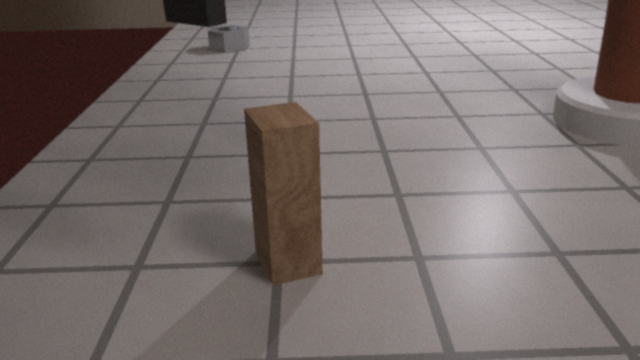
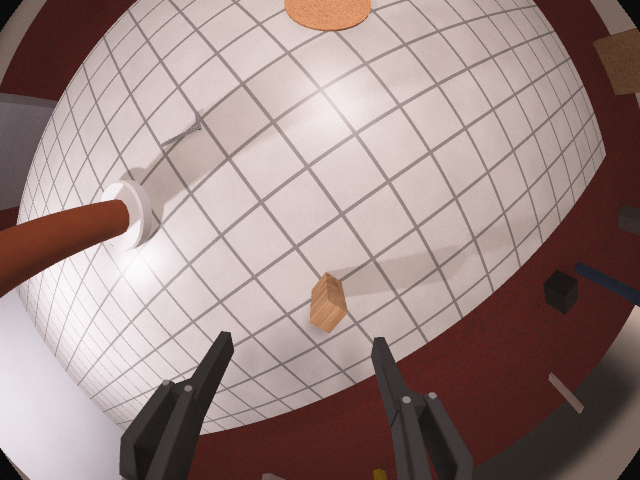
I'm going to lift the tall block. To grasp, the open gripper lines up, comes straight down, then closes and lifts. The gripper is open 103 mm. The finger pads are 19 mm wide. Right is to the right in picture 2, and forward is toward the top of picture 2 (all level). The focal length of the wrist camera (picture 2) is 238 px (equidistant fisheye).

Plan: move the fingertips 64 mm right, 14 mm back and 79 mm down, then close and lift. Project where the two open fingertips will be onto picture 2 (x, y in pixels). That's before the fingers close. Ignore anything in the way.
(318, 308) and (413, 306)

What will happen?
A finger hits the tall block on the way in.
